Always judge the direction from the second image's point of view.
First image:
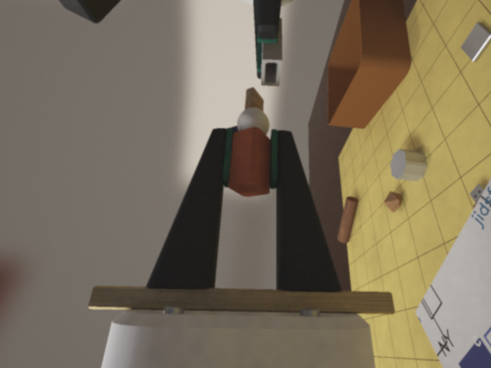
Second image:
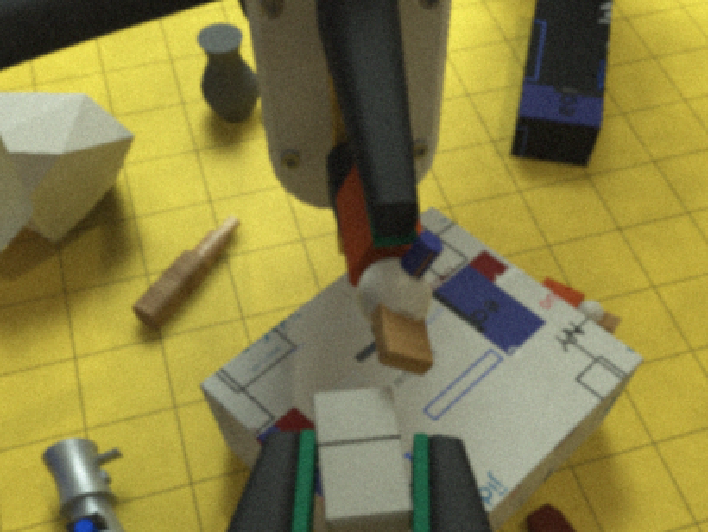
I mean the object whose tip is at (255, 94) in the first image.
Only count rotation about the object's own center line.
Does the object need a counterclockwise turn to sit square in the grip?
yes
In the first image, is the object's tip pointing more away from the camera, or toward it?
away
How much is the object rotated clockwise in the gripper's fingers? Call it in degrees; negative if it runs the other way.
30
